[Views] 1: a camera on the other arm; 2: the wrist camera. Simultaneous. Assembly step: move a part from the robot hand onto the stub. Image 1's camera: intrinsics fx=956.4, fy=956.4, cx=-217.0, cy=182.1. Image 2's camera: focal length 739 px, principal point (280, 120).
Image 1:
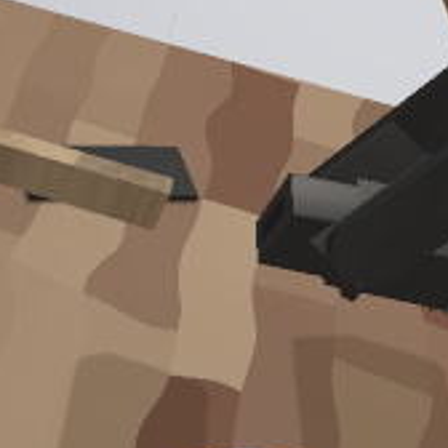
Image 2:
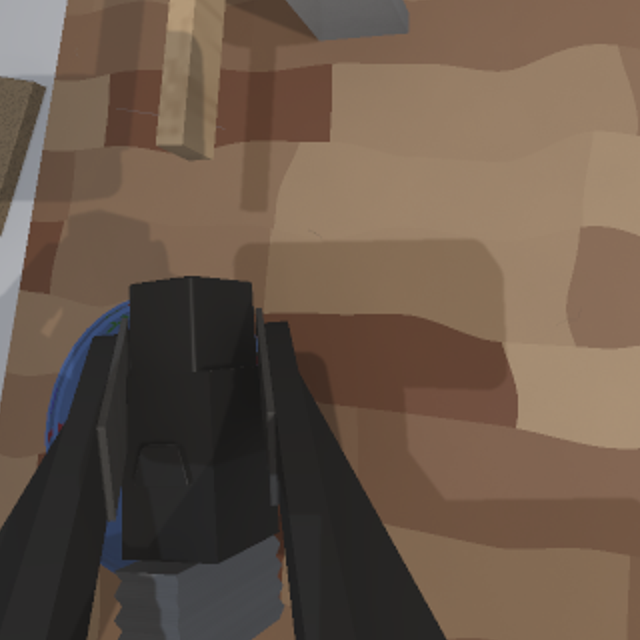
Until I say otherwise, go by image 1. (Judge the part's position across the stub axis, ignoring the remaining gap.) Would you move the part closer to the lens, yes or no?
Yes
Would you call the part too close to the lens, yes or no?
No
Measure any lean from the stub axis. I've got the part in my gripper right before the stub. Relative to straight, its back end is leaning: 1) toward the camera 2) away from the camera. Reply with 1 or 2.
2
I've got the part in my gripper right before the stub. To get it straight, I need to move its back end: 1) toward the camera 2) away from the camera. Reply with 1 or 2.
1
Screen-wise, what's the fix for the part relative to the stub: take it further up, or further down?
Take it further down on the screen.
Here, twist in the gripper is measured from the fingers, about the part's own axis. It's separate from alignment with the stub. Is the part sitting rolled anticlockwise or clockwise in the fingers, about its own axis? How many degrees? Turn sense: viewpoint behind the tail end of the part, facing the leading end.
anticlockwise, 30 deg
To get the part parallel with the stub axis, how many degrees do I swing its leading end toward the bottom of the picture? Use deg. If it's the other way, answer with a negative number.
-5
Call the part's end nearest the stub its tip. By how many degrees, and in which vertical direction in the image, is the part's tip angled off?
5° down
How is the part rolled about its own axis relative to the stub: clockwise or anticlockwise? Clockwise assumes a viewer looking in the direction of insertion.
anticlockwise
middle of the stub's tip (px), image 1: (163, 205)
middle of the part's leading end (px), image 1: (272, 218)
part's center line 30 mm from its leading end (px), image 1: (420, 248)
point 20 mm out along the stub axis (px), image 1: (257, 233)
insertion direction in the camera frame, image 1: [-0.92, -0.30, 0.26]
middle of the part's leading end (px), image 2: (193, 282)
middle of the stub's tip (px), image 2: (185, 153)
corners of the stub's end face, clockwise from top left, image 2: (155, 145), (182, 144), (213, 159), (188, 160)
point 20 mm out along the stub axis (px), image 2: (175, 268)
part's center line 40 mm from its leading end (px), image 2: (204, 557)
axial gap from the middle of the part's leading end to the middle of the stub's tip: 22.4 mm
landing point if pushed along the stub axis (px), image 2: (203, 150)
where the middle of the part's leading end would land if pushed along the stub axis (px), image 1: (168, 187)
